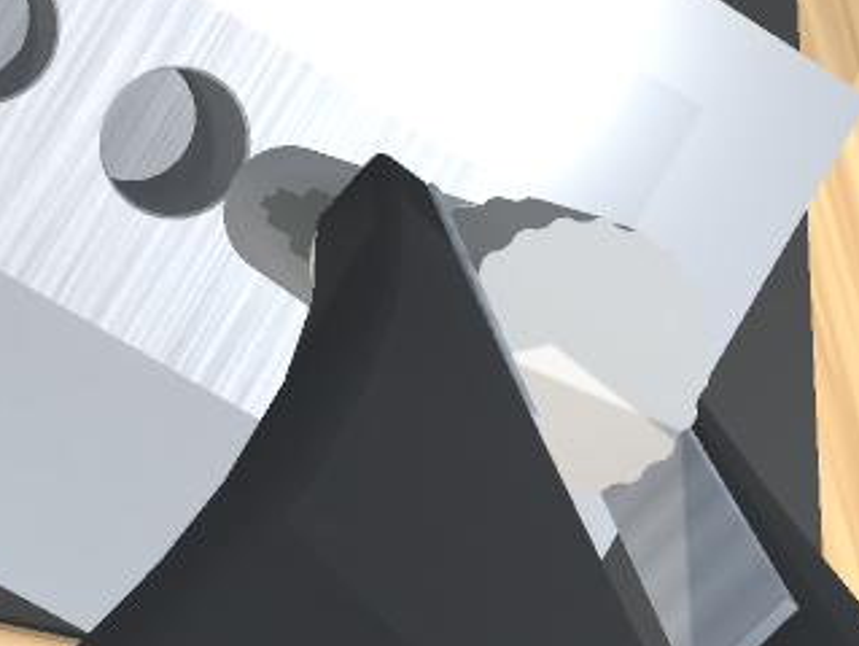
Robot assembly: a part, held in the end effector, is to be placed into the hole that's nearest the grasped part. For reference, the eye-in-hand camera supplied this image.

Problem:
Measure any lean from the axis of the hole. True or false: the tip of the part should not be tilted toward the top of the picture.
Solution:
False
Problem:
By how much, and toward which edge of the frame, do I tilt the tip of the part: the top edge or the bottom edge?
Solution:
2° toward the top edge
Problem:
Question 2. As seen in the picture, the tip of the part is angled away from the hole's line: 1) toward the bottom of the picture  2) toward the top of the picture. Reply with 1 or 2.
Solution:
1
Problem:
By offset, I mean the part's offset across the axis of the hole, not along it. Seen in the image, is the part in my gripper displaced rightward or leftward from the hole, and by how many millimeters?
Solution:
Rightward, 2.3 mm
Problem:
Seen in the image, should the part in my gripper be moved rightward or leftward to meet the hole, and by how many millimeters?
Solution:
Leftward, 2.3 mm
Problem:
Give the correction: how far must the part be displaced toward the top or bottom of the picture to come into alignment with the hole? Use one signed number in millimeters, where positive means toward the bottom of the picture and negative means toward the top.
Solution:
-1.5 mm
